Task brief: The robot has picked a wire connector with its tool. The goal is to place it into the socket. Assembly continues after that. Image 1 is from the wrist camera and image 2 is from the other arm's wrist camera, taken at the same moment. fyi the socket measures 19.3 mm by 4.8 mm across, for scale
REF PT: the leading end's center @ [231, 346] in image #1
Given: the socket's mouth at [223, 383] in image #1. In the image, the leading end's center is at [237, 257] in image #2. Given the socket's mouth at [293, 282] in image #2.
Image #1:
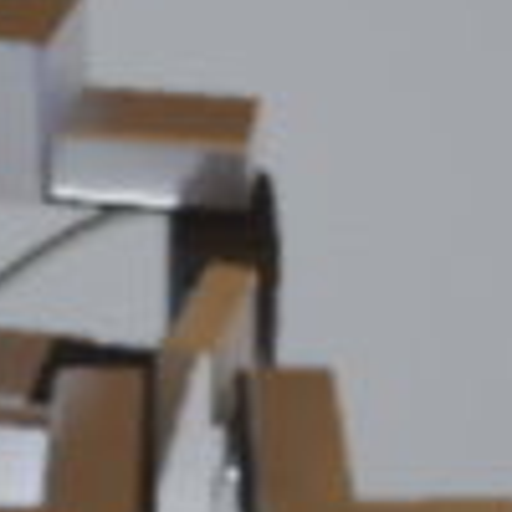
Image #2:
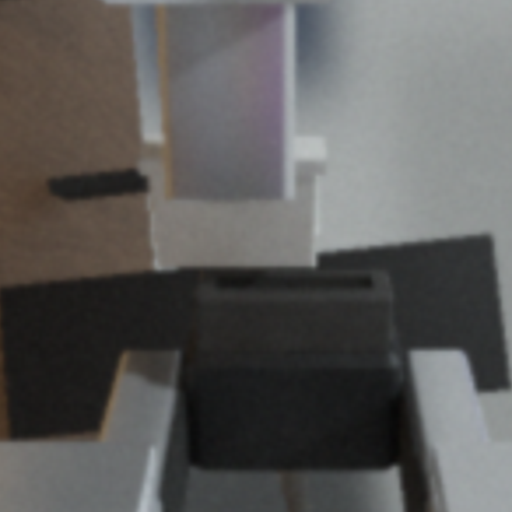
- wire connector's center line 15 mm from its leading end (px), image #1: [185, 439]
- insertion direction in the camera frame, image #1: [-0.01, -0.50, 0.87]
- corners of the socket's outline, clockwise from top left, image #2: [216, 274], [370, 274], [374, 290], [213, 289]
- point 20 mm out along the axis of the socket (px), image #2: [293, 121]
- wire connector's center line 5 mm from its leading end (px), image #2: [236, 224]
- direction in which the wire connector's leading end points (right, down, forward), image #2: [-0.01, 0.79, 0.62]
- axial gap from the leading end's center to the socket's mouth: 3.1 mm
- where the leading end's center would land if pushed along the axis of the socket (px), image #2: [237, 280]
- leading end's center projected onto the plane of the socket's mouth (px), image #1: [230, 328]

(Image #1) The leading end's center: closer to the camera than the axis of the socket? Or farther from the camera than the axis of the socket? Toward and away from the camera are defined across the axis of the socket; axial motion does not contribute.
closer

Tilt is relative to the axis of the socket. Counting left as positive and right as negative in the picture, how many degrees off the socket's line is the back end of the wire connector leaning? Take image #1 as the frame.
18°

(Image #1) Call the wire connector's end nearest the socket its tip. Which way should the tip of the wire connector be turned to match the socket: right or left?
Left

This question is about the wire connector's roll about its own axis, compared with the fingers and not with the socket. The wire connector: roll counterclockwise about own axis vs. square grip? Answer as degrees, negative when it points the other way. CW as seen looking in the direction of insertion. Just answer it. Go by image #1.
-1

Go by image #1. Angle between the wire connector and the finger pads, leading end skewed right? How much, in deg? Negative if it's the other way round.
18

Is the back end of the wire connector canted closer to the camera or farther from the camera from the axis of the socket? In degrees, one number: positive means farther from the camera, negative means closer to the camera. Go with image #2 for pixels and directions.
-18
